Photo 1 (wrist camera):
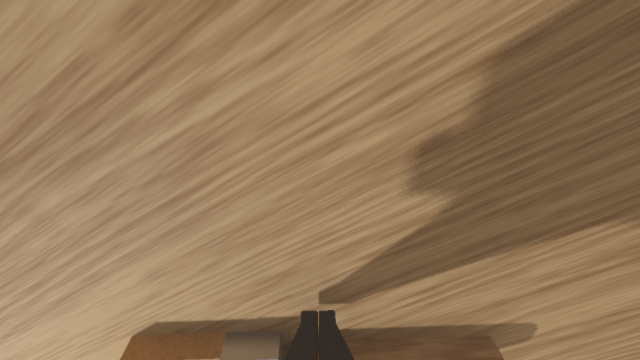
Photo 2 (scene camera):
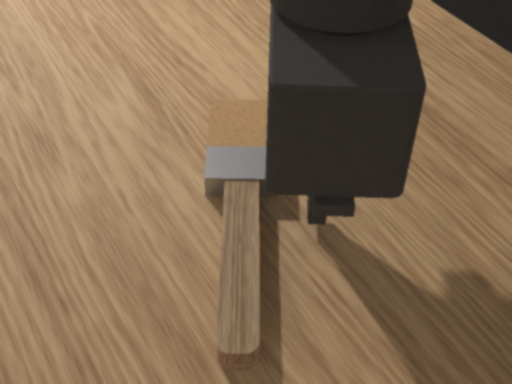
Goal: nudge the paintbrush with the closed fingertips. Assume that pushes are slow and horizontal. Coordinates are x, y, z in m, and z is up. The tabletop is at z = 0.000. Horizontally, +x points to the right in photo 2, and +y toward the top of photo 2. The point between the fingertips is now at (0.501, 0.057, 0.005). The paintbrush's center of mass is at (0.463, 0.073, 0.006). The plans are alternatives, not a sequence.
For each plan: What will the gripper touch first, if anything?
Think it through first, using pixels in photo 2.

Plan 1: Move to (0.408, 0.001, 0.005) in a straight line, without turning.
Path of the gripper's tip: (316, 214) to (116, 301)
Height above the table: 0.005 m to 0.005 m
After 0.028 m, a finger hits the paintbrush at (259, 238).
Answer: The paintbrush

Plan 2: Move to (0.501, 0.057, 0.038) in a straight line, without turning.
Path of the gripper's tip: (316, 214) to (321, 167)
Height above the table: 0.005 m to 0.038 m
Nothing is in the way.
Answer: Nothing

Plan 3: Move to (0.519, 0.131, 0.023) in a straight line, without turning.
Path of the gripper's tip: (316, 214) to (341, 101)
Height above the table: 0.005 m to 0.023 m
Nothing is in the way.
Answer: Nothing

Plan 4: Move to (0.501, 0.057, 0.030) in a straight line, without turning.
Path of the gripper's tip: (316, 214) to (320, 179)
Height above the table: 0.005 m to 0.030 m
Nothing is in the way.
Answer: Nothing
